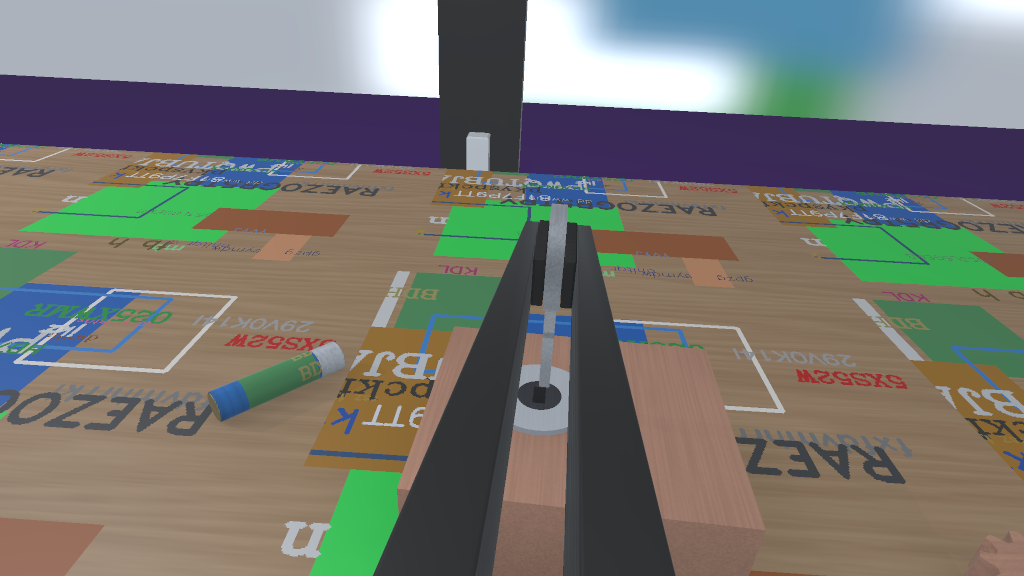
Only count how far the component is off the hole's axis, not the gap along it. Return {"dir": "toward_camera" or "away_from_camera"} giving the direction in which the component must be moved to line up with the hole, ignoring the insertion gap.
{"dir": "away_from_camera"}

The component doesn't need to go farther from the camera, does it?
Yes, it does.

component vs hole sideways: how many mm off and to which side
1.0 mm, right
